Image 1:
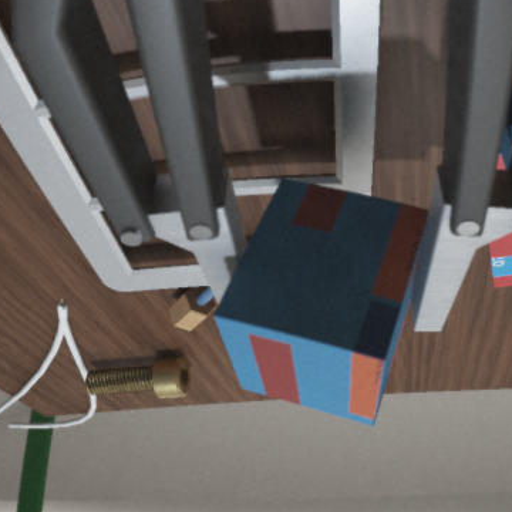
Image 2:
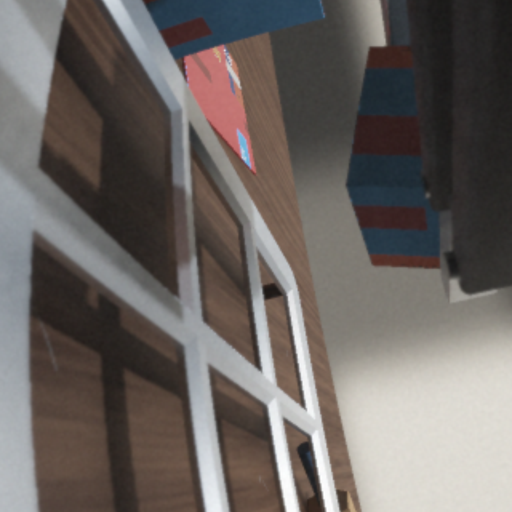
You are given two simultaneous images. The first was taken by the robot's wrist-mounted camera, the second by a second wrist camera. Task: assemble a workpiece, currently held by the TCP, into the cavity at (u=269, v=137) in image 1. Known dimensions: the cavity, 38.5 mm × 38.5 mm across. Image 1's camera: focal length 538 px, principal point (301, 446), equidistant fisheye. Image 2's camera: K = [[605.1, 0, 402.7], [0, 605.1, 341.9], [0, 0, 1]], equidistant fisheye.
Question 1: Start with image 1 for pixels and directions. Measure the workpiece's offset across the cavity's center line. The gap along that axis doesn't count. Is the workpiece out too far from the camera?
Yes
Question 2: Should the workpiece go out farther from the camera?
No
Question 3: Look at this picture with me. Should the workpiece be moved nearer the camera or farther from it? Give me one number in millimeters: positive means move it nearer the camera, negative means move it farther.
+9.5 mm
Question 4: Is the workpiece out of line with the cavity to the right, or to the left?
right
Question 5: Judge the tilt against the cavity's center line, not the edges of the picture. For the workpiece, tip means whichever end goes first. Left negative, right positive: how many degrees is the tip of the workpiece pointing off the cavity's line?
18°
